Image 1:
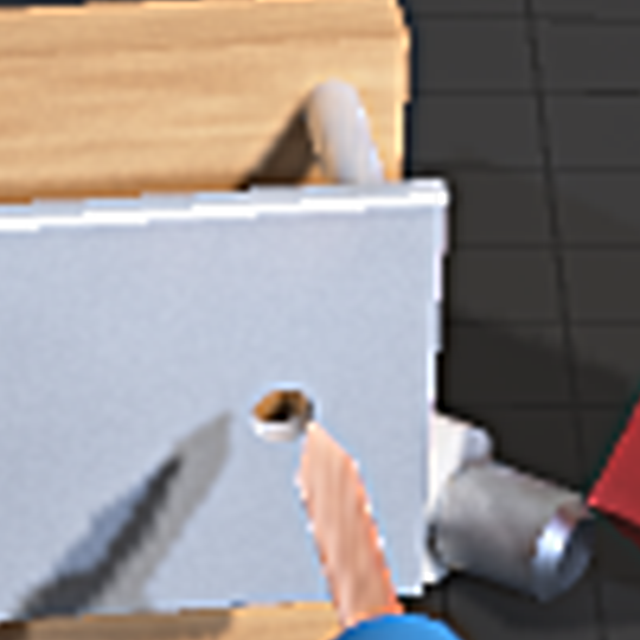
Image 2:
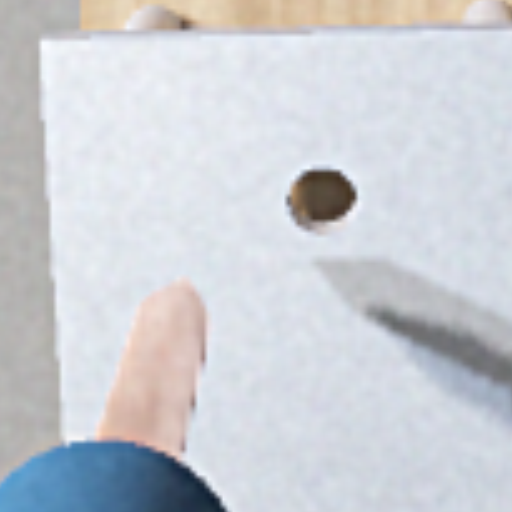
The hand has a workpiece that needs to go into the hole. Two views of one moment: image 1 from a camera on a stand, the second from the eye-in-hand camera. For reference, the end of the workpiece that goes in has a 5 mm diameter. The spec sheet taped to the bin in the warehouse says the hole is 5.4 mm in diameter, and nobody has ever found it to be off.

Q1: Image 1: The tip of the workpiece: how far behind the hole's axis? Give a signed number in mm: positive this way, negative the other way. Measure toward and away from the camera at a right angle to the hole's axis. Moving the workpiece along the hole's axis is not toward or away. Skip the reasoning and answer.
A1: -9
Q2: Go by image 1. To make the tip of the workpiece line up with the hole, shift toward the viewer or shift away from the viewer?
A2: Away
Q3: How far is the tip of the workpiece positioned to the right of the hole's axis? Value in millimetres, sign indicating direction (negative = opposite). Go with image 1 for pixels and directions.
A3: 2
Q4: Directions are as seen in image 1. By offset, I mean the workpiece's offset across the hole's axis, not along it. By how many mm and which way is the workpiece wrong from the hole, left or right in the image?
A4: 2 mm right
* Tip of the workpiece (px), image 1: (312, 424)
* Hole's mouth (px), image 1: (283, 415)
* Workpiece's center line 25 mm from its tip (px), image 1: (364, 598)
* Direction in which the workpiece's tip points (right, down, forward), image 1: [-0.14, -0.65, 0.75]
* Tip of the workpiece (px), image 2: (185, 280)
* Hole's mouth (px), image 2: (322, 201)
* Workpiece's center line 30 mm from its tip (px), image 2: (124, 497)
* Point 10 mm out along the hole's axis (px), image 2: (318, 248)
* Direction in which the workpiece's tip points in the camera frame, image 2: [-0.01, -0.20, 0.98]
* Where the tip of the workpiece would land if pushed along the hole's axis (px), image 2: (205, 208)
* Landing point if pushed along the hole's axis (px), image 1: (283, 327)
